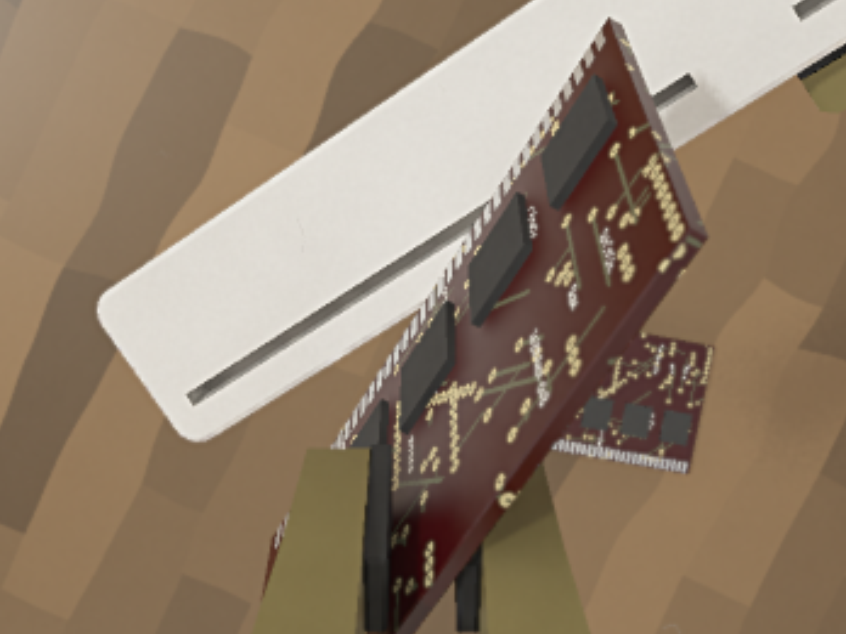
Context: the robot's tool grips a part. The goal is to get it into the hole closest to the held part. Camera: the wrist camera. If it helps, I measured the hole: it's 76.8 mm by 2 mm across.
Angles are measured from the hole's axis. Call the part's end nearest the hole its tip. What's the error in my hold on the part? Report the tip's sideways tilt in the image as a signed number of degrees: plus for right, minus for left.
-10.3°
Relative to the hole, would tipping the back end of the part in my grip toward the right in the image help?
No
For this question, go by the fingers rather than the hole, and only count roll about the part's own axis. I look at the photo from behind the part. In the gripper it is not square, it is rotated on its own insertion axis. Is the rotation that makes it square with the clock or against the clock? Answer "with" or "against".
against
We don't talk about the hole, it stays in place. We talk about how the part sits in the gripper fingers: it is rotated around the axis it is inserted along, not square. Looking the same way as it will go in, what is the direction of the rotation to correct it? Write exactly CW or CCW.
CCW
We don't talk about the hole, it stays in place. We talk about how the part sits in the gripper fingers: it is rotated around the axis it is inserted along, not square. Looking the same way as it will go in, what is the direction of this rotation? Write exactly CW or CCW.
CW
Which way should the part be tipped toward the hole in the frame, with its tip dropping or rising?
dropping
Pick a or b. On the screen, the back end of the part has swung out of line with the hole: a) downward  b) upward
a
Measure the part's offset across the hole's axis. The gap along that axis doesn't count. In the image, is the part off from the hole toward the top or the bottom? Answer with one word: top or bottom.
bottom
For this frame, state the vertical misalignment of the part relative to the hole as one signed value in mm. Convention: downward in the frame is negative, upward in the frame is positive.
-2.4 mm
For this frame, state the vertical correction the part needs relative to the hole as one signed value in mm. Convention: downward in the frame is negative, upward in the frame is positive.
+2.4 mm
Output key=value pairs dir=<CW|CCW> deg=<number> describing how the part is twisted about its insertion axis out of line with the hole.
dir=CCW deg=24.8
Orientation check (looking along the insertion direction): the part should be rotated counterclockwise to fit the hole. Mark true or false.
False
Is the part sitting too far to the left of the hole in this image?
No
